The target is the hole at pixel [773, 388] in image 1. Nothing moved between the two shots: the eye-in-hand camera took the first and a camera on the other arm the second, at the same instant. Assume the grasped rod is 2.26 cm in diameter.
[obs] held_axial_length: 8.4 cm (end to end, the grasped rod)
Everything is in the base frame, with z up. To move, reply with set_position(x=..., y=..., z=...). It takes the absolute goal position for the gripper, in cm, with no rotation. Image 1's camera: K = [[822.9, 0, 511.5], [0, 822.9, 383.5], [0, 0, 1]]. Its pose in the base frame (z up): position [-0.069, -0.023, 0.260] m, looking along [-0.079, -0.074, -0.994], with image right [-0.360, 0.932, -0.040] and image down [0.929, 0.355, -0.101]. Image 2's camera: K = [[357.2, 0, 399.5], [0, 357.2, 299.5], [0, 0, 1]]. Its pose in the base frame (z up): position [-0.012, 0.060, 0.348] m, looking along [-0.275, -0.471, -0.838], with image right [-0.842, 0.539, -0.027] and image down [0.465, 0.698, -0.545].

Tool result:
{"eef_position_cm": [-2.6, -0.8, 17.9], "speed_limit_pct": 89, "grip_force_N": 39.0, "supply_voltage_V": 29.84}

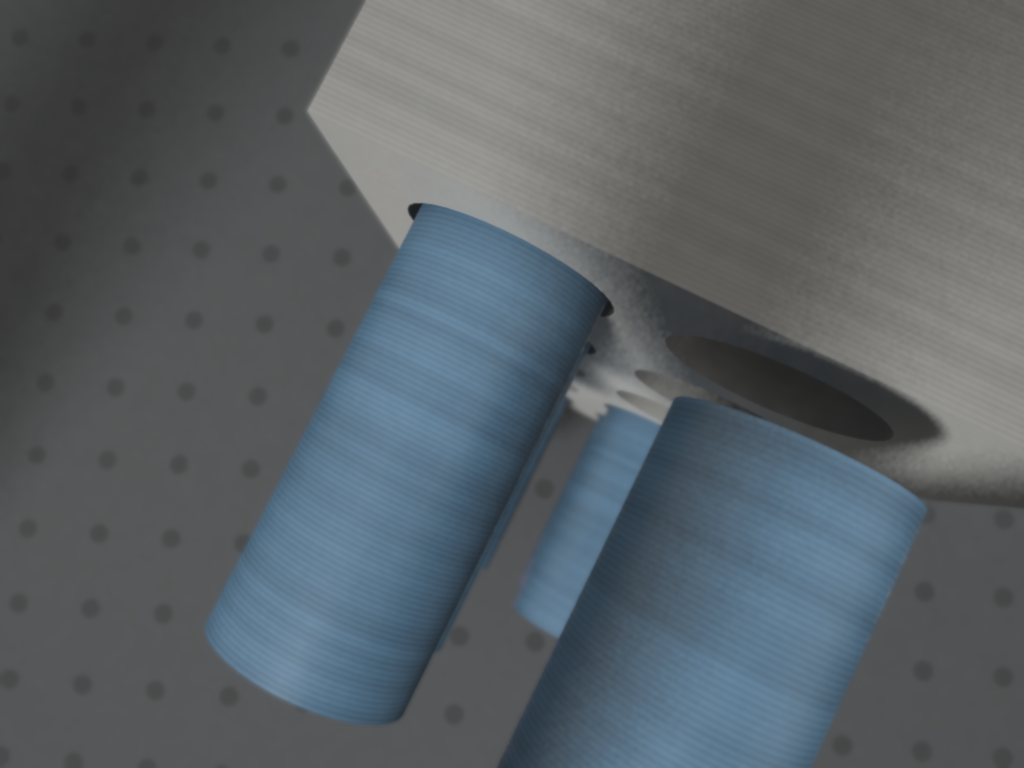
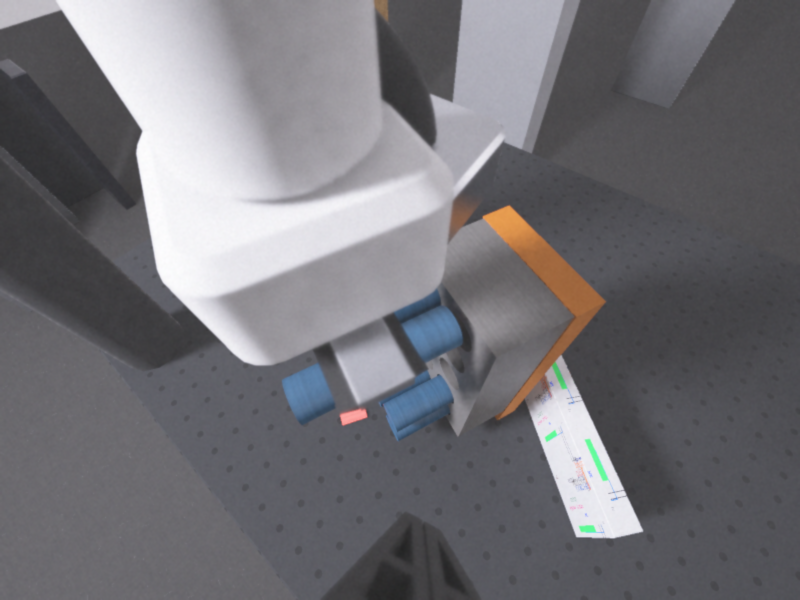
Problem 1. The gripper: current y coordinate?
-0.8
